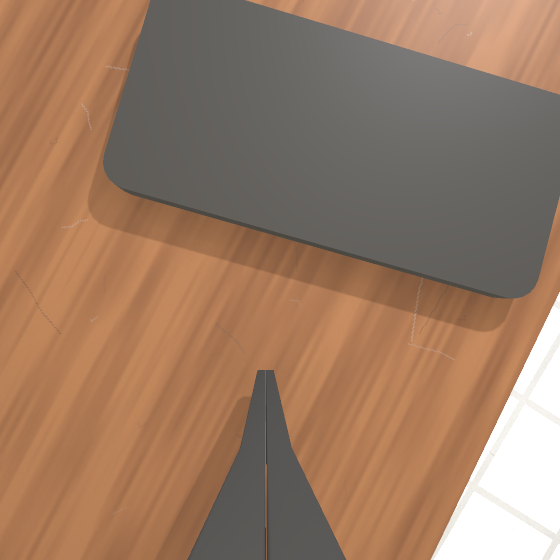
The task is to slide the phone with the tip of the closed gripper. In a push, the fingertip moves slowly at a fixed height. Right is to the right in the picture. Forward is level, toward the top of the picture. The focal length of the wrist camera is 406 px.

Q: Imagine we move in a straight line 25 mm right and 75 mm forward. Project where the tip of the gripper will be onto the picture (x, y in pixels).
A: (334, 179)

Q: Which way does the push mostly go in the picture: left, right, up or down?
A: up

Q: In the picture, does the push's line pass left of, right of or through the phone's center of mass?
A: Through it

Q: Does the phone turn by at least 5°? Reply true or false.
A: false

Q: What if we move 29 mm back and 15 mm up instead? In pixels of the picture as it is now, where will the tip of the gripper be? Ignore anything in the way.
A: (265, 489)
